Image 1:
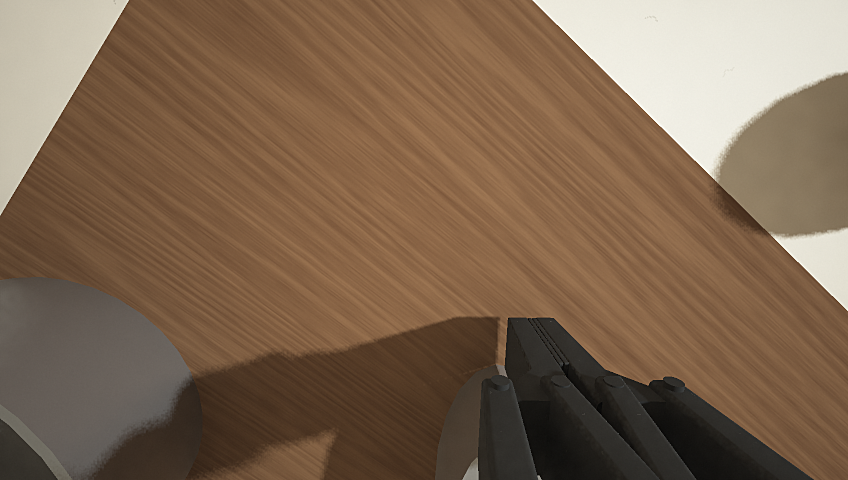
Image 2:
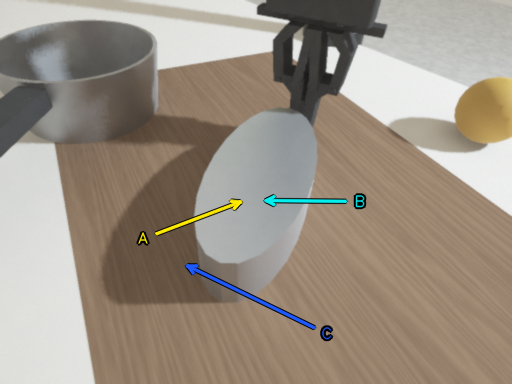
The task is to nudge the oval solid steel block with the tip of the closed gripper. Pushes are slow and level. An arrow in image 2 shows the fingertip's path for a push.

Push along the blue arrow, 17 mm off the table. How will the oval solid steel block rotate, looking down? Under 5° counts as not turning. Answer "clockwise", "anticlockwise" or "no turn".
clockwise
